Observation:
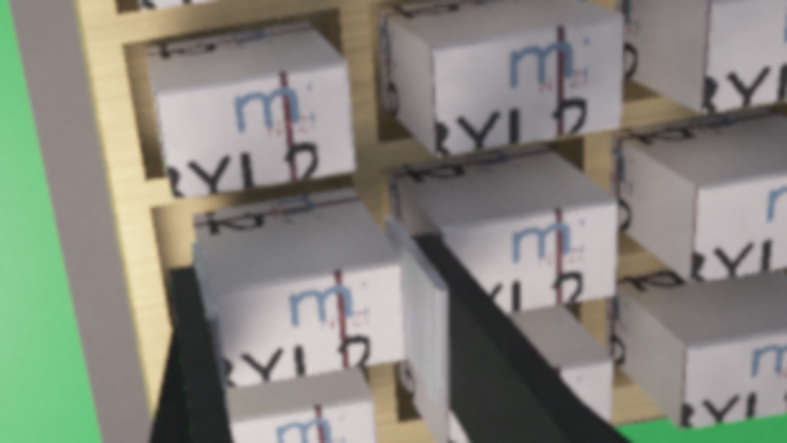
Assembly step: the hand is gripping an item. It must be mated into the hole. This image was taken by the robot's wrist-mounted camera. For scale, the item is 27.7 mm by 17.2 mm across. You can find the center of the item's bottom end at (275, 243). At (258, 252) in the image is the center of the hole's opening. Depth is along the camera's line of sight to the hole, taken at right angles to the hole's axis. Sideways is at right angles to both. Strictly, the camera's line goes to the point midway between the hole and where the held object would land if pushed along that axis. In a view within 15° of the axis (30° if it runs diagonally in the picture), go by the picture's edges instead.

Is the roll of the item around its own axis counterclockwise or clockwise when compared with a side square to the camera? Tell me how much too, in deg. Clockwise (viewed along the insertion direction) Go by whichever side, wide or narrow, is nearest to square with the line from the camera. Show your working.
Across its leading end, its midline runs from (200, 255) to (351, 230)
Square to the camera, that would run from (205, 271) to (347, 214)
So it's rolled about 14° clockwise
=> 14 degrees clockwise
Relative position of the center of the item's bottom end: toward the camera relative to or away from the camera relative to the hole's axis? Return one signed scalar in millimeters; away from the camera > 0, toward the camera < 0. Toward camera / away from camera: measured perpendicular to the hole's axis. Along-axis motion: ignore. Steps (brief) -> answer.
Leading end at (275, 243), hole at (258, 252)
Gap along the axis ≈ 0.3 mm
Pushed straight in, it lands at (275, 242)
Its miss has a component of 3.9 px toward the camera
Scale that way ≈ 5.0 px/mm
Offset = 3.9 / 5.0 = 0.8 mm
=> -0.8
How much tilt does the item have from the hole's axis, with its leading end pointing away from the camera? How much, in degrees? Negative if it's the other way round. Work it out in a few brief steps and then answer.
If it were straight, the item would be seen about 32° from end-on
It's seen about 33° from end-on
Its back end leans 33 - 32 = 1° away from the camera, so its leading end points toward the camera
=> -1
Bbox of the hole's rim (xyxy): [148, 173, 362, 328]
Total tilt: 1 degree
